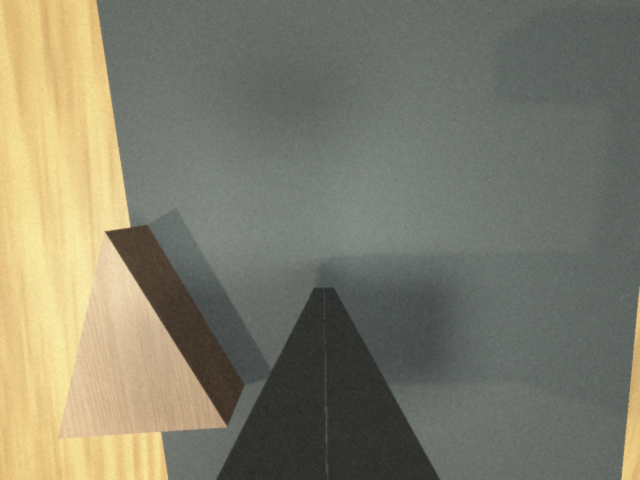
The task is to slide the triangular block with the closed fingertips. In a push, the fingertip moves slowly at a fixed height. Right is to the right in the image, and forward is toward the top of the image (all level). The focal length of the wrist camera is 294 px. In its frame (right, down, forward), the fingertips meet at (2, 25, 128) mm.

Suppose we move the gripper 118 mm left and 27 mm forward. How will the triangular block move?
It slides, and turns counterclockwise by about 30° (seen from above).

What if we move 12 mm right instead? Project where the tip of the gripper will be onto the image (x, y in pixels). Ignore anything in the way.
(352, 298)

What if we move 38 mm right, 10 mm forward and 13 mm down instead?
(404, 269)
